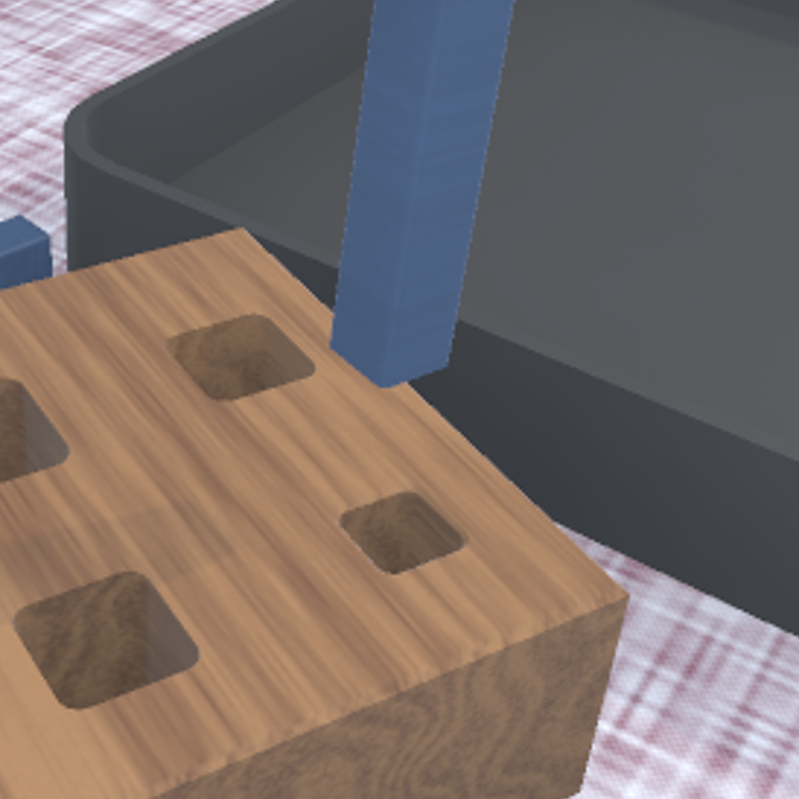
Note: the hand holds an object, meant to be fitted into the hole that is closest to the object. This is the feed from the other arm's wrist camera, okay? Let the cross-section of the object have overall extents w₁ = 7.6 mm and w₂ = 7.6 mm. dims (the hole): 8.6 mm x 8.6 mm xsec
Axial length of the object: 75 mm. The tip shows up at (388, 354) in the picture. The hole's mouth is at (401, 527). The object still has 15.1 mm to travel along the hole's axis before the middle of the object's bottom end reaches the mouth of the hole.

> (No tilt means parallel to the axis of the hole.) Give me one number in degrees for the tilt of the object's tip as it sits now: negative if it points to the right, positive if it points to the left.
+2°
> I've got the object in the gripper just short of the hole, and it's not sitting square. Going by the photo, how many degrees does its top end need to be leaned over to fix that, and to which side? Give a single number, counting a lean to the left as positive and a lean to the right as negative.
2°
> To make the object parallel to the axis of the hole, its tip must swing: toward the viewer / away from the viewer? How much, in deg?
1 deg away
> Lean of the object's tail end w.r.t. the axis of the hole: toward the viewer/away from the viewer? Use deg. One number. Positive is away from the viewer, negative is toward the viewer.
+1
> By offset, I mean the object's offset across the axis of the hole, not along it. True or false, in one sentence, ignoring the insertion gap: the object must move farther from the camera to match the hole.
False, it must not move farther from the camera.
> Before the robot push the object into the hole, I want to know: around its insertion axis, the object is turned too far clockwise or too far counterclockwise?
Too far counterclockwise
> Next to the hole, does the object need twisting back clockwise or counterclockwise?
clockwise
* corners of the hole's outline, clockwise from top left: (332, 512), (413, 483), (470, 542), (387, 574)
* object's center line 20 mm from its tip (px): (421, 140)
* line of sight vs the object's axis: 56 deg
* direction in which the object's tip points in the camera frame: [-0.07, 0.83, 0.55]
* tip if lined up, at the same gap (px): (419, 389)
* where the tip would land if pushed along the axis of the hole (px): (372, 491)
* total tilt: 2 deg
